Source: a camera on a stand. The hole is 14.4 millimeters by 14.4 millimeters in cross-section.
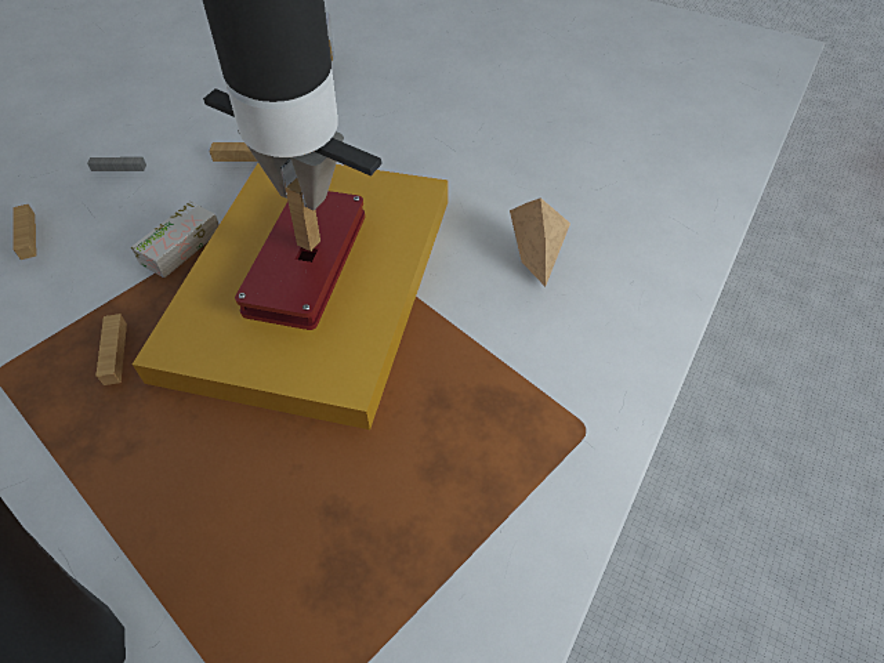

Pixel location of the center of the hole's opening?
[306, 254]

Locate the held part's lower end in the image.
[309, 243]

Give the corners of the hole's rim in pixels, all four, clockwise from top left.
[301, 246], [318, 249], [312, 262], [294, 259]

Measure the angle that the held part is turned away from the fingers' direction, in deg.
3

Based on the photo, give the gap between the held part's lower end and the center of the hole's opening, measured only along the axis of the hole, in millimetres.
3.3

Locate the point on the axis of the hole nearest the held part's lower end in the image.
[305, 251]

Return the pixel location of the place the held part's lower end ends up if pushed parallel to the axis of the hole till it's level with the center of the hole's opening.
[309, 246]

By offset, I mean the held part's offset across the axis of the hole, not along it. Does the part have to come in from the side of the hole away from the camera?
Yes

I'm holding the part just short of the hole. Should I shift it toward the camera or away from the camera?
I should shift it toward the camera.

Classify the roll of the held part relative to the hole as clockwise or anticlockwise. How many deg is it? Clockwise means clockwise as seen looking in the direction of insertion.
Unclear from this view: somewhere between 39 degrees clockwise and 11 degrees clockwise. I'd look again from closer, or from another side.

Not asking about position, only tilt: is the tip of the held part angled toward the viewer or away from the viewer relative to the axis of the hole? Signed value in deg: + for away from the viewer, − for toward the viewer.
+2
